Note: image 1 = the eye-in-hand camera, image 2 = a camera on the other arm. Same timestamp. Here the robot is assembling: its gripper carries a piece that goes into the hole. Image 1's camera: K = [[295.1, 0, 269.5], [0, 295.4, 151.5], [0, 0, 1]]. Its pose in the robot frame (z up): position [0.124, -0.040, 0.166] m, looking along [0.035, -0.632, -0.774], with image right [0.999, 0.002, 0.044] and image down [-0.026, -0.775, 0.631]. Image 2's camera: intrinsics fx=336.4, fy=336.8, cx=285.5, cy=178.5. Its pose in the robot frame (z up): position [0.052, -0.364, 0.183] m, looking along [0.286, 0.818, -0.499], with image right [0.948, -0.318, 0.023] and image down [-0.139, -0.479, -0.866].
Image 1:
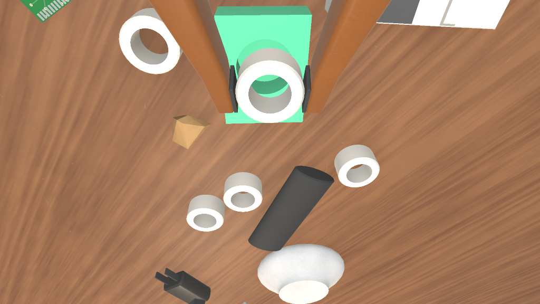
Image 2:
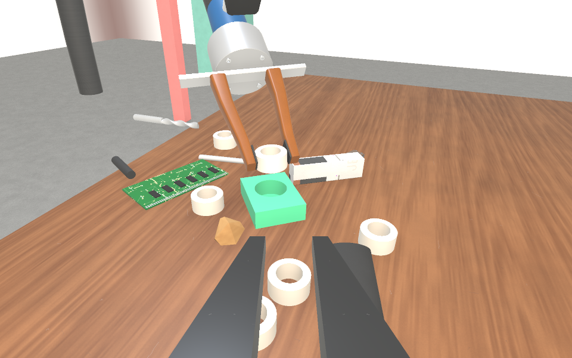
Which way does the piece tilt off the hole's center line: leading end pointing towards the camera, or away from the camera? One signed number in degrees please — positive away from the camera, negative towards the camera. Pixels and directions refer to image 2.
0

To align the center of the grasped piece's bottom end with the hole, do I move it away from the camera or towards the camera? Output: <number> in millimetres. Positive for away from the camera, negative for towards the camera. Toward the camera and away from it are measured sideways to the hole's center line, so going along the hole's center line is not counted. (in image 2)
-4

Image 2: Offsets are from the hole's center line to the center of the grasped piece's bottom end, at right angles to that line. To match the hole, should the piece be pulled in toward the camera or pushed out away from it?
Pulled in

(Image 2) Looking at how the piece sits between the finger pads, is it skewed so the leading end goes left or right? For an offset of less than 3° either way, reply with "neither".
neither

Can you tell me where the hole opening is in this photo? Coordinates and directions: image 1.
(265, 68)

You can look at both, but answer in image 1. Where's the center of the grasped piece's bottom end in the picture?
(269, 79)

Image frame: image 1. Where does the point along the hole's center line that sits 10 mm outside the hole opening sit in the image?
(265, 76)

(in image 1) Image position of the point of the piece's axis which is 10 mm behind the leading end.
(269, 89)

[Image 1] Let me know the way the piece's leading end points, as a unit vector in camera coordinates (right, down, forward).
[0.00, -0.63, 0.78]

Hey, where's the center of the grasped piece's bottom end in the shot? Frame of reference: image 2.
(271, 165)

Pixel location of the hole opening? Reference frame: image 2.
(270, 188)

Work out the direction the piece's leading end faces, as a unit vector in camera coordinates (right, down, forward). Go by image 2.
[0.02, 0.86, 0.51]

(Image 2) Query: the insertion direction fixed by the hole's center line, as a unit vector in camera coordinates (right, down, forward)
[-0.02, 0.87, 0.50]

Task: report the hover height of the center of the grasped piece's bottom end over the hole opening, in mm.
22 mm

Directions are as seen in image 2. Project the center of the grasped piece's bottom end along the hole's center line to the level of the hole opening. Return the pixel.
(271, 185)

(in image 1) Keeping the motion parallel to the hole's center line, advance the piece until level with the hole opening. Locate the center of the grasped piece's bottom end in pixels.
(268, 61)
